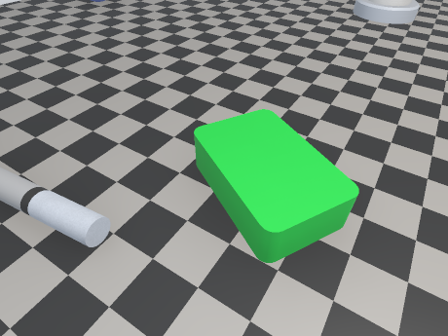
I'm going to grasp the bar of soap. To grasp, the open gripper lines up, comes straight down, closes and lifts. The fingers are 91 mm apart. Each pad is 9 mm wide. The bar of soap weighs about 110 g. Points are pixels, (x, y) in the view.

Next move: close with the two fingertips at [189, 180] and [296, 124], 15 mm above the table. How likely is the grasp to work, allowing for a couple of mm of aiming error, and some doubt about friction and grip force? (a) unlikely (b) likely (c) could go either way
b
